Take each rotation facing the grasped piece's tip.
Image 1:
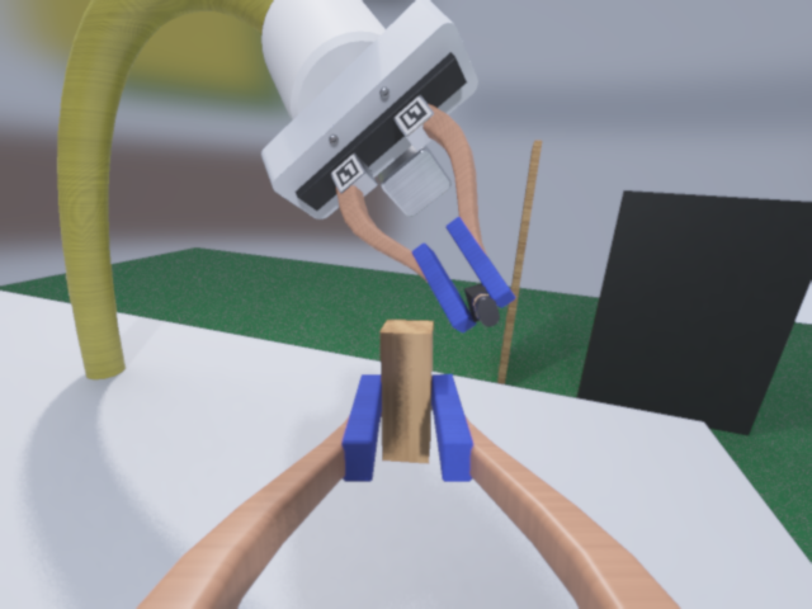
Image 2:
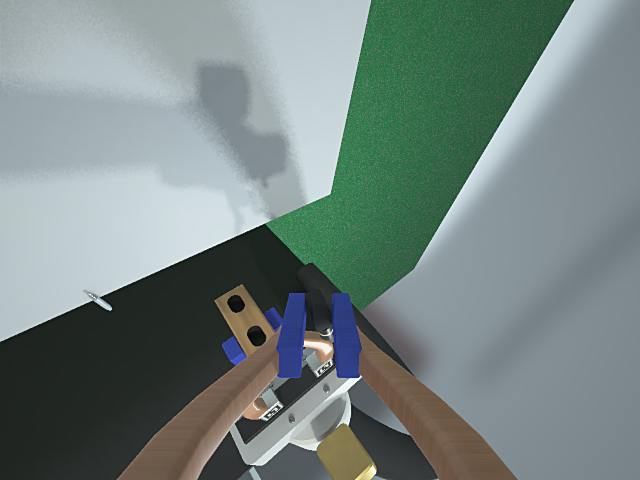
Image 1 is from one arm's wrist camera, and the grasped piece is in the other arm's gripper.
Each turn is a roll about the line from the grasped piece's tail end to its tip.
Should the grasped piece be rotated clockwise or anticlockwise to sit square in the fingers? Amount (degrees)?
Anticlockwise, 20.4°

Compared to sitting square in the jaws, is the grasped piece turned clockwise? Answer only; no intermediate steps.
Yes

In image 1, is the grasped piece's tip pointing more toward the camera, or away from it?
Toward
